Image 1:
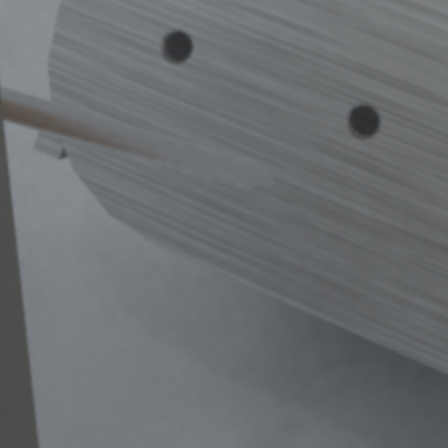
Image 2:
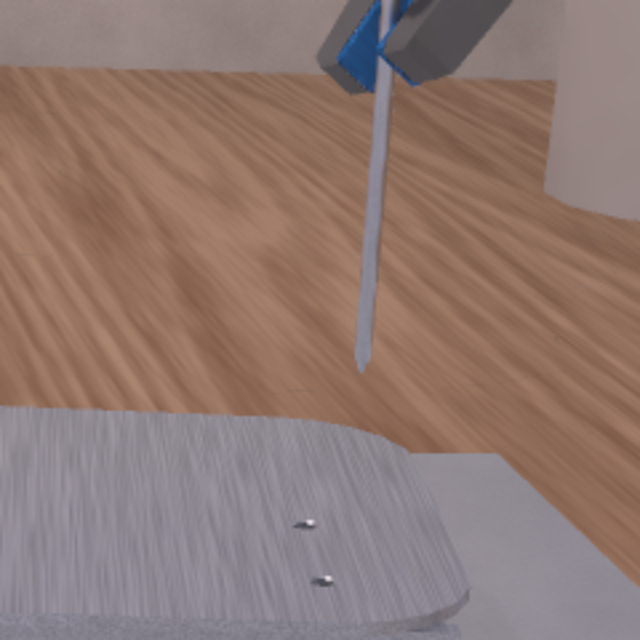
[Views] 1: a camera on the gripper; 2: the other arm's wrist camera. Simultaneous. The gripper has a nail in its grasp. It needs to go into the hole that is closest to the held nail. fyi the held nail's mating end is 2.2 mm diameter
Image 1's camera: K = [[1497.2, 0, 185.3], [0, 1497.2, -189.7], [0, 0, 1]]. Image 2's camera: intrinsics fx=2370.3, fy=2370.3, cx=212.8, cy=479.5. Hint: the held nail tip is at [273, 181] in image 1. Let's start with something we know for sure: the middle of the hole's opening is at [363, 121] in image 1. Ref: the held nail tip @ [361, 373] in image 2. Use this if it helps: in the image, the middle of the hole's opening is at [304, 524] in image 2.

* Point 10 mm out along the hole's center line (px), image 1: [347, 127]
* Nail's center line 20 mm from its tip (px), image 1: [113, 135]
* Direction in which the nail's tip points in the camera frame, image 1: [0.62, 0.34, 0.70]
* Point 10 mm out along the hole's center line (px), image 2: [311, 450]
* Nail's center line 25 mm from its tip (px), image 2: [374, 218]
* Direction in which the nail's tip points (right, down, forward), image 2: [-0.01, 0.69, 0.73]
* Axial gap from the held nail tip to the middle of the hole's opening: 21.2 mm
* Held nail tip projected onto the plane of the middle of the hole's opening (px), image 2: [347, 533]
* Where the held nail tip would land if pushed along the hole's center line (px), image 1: [318, 160]

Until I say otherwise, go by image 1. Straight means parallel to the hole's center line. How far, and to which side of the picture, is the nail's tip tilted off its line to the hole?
24° to the right

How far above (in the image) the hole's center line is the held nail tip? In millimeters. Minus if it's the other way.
-3.8

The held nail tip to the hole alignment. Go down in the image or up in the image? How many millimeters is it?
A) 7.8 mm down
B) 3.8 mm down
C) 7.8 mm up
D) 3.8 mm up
D

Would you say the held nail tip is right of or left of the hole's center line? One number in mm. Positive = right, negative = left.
-4.4

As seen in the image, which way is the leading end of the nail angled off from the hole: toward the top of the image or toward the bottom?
bottom

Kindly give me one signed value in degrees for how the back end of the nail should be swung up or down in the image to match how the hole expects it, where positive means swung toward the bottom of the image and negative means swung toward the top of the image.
+14°
